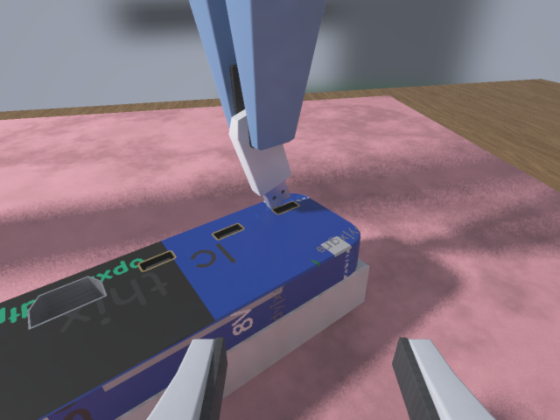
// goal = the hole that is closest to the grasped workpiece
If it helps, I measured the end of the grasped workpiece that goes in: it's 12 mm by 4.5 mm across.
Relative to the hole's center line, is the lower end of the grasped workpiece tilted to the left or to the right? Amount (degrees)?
right, 13°

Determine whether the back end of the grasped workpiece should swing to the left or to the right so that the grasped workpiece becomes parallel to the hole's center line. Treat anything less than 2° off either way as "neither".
right

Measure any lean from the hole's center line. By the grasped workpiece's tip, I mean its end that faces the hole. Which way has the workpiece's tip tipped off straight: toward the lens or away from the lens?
Away from the lens, by 12°.

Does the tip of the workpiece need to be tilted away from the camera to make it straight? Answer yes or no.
no

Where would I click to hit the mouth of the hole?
(285, 207)

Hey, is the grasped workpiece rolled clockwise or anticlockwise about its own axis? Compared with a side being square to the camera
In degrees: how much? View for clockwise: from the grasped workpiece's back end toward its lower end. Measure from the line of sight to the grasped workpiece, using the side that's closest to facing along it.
anticlockwise, 24°

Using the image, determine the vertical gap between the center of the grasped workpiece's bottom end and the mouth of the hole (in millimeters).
3 mm

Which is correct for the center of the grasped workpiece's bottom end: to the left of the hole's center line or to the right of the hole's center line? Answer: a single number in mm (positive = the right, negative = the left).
-3

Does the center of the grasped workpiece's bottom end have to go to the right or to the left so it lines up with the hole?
right

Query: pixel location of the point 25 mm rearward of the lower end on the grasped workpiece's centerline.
(264, 160)

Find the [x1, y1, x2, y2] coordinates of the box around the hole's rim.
[272, 201, 299, 214]

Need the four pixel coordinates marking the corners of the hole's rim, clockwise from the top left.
(272, 209), (292, 201), (299, 205), (278, 214)

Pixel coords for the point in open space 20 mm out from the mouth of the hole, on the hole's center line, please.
(284, 170)

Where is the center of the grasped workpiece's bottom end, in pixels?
(278, 201)

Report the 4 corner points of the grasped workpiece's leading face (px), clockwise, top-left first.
(266, 206), (285, 192), (291, 196), (272, 210)
